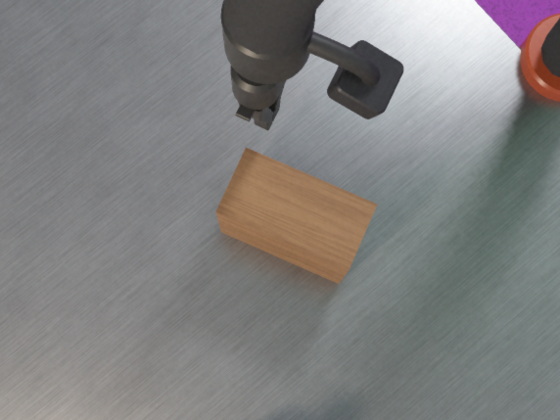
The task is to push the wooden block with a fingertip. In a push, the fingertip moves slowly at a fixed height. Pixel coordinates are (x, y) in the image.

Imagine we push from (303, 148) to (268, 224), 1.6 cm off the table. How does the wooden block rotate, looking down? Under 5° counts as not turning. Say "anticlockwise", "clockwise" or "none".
anticlockwise
